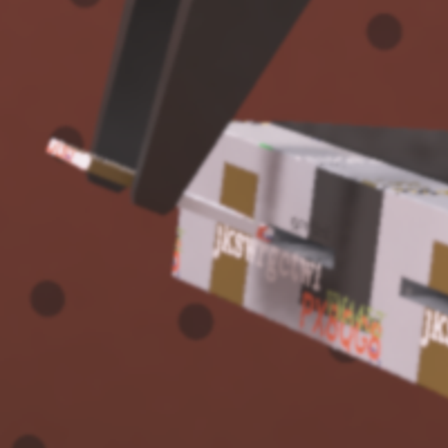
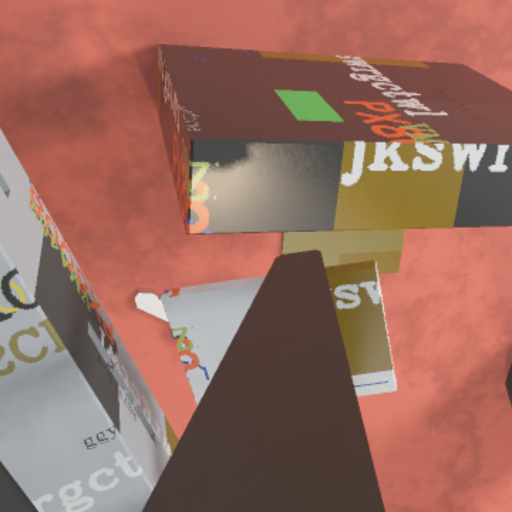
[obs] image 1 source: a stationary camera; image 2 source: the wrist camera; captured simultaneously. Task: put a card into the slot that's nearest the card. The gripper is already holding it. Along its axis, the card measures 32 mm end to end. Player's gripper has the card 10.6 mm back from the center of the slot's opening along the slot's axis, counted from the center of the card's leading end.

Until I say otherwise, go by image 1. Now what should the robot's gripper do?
Swing the card's rear end 18.1 degrees toward the bottom of the picture and 4.8 degrees toward the viewer, pivoting on its leading end. Move the card 2.9 mm toward the bottom of the picture and 3.4 mm away from the viewer. Then push it straight in.

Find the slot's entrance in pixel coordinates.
(300, 246)

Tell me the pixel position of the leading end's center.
(250, 225)

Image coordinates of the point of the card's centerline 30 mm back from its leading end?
(80, 158)

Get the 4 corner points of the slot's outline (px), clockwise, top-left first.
(269, 223), (335, 249), (332, 269), (267, 242)

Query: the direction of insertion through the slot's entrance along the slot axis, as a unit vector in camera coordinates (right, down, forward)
[0.82, 0.09, 0.57]

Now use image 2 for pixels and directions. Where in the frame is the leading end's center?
(182, 356)

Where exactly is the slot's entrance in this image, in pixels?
(123, 386)

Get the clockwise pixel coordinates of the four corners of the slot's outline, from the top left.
(88, 321), (154, 433), (156, 446), (87, 332)

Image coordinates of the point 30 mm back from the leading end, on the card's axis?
(374, 329)

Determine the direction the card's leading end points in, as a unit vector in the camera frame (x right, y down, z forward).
[-0.99, 0.14, 0.02]

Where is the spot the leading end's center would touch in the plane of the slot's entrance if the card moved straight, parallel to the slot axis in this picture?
(116, 386)

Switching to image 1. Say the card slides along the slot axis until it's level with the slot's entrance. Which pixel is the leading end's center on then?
(310, 228)

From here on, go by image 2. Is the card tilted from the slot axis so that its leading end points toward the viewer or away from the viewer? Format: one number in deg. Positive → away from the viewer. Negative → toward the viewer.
10.2

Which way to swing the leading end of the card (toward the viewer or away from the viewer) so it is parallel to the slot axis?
Toward
